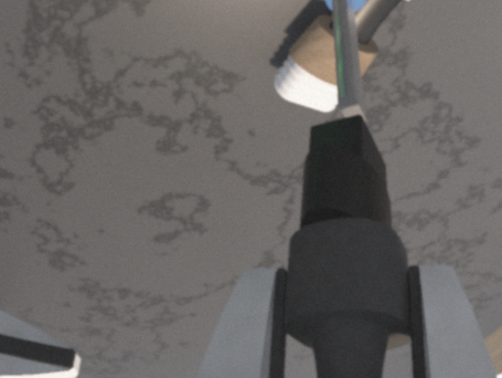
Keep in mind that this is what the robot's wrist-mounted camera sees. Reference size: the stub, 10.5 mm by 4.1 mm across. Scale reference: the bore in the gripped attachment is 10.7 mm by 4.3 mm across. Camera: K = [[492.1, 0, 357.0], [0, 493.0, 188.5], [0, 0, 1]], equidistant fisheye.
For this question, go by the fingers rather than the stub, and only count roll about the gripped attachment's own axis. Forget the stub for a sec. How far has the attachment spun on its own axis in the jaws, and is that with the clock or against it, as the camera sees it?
17 degrees against the clock

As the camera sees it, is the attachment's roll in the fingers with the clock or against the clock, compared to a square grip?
against the clock

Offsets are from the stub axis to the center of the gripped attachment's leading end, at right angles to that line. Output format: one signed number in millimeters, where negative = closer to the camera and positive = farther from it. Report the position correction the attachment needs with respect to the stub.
4.2

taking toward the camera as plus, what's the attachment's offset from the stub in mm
+4.2 mm

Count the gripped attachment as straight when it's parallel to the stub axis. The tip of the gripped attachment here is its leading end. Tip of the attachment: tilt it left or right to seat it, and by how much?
Left by 3°

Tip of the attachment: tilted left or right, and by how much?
Right by 3°

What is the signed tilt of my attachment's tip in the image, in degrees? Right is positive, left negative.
3°

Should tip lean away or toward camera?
toward

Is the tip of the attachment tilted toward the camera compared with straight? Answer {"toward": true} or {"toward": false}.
{"toward": false}

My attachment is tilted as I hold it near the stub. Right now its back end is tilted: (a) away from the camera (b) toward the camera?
b

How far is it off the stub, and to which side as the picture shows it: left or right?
1.0 mm to the left

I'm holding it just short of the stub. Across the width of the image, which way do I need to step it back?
To the right.

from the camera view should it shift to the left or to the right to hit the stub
to the right
